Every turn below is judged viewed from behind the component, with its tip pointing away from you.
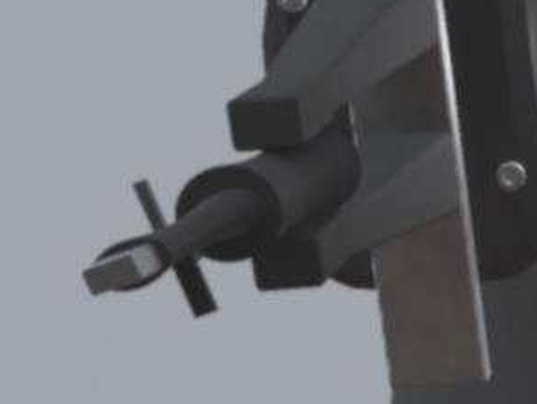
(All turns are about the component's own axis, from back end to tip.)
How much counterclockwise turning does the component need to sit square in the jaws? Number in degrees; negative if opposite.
16

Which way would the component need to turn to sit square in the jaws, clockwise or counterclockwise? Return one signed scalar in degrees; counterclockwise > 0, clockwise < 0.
16
